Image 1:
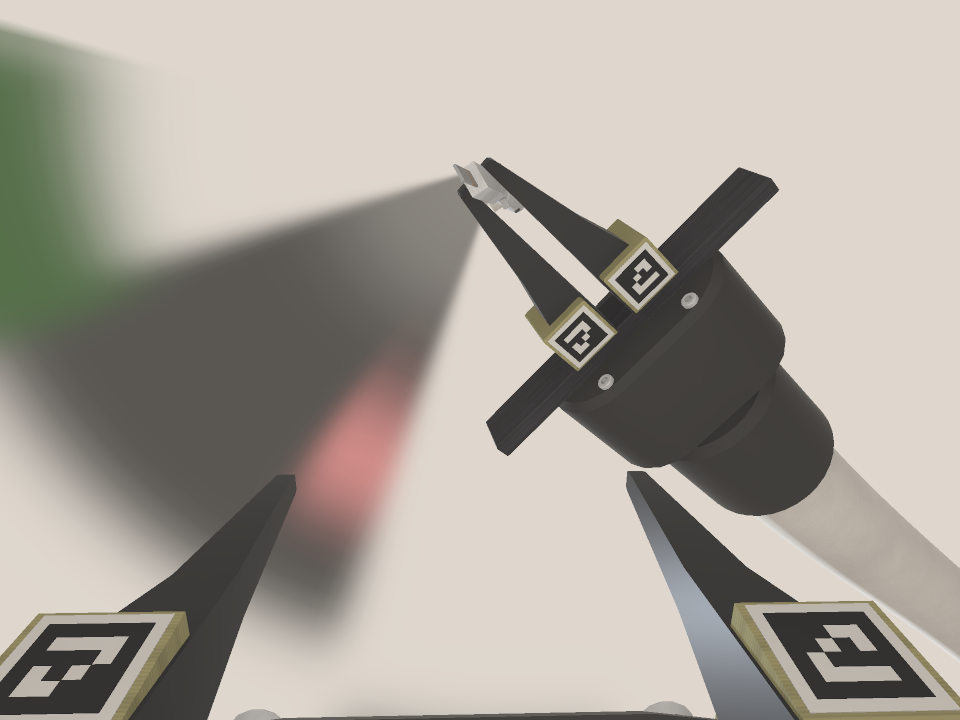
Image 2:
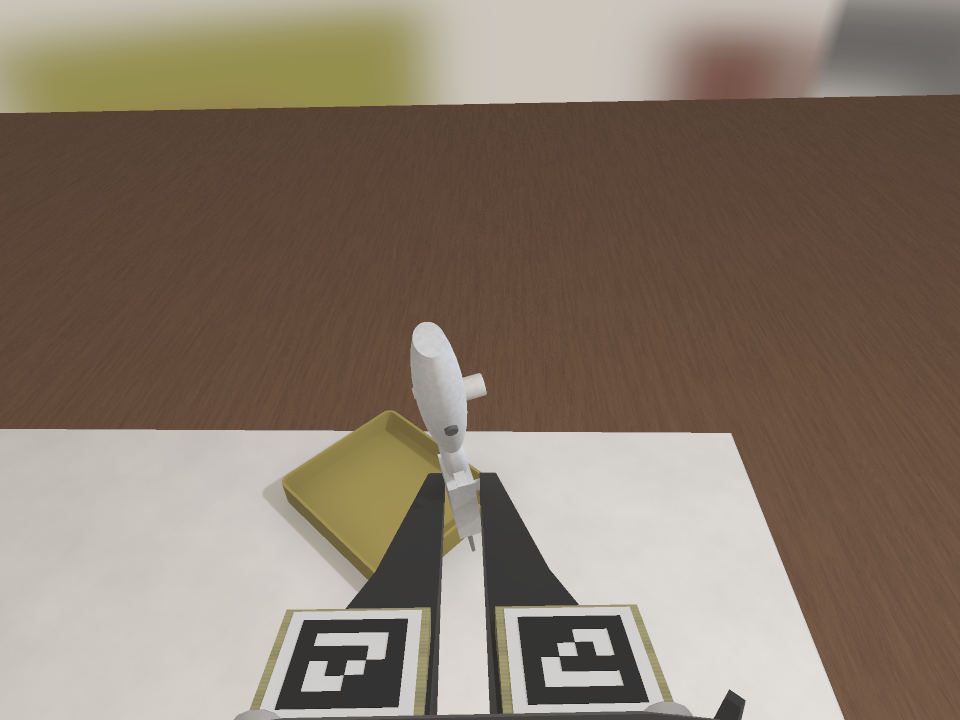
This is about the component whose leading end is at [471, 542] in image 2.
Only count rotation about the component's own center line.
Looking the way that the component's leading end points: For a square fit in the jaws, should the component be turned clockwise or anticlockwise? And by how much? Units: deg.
clockwise, 15.9°
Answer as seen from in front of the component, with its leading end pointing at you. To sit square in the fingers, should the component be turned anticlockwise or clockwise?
anticlockwise
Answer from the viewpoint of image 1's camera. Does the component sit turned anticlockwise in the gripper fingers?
no
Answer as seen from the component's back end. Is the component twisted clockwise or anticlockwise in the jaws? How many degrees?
anticlockwise, 15.9°
